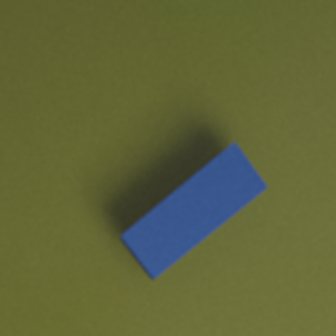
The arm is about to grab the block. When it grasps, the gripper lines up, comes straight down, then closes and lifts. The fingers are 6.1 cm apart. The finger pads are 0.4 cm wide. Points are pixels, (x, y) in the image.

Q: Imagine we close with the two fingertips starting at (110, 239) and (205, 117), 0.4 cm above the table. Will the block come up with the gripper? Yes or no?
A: No
